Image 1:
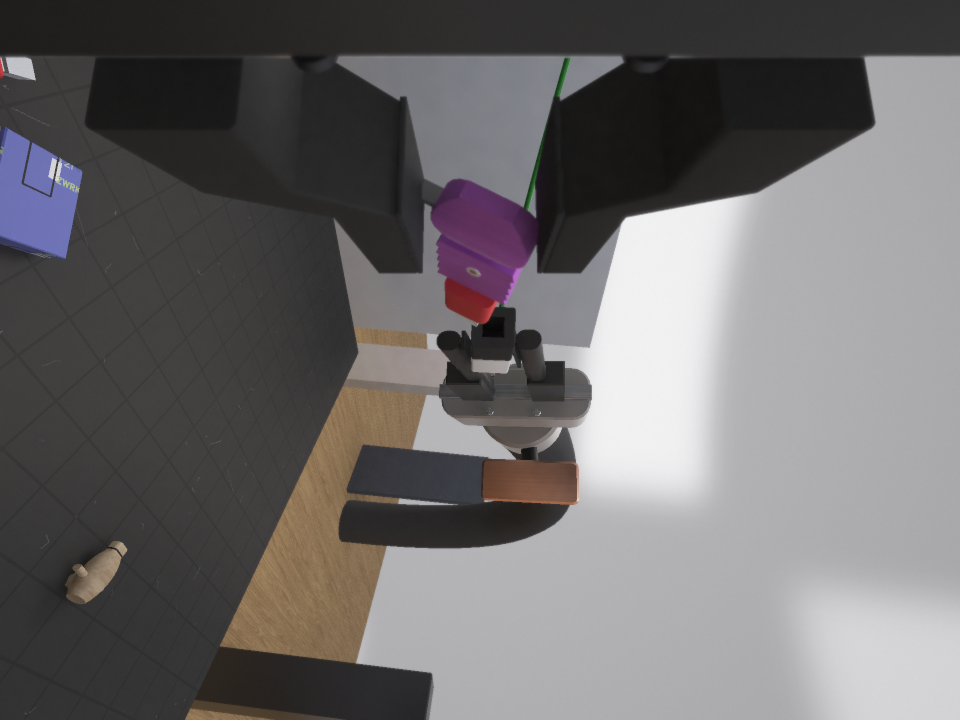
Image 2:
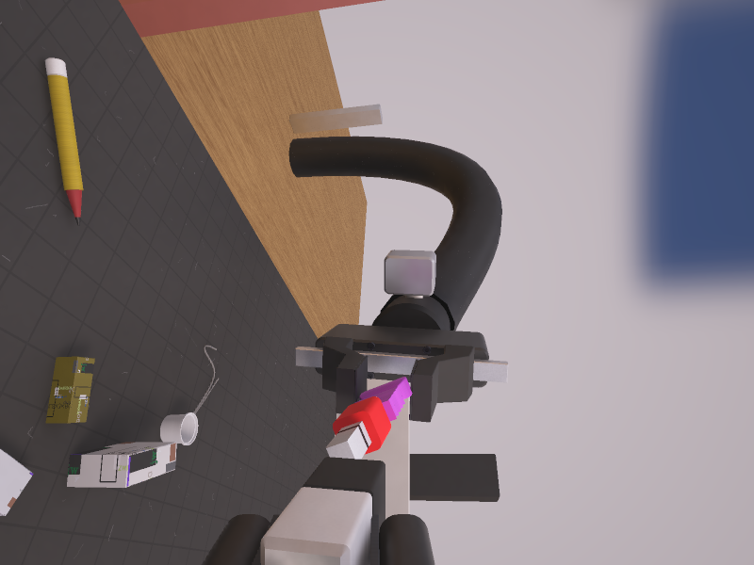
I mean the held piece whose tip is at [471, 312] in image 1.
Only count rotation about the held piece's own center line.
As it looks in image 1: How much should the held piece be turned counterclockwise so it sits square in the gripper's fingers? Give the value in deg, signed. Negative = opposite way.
26
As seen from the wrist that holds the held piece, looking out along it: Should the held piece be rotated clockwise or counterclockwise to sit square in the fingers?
counterclockwise
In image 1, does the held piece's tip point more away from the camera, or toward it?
away
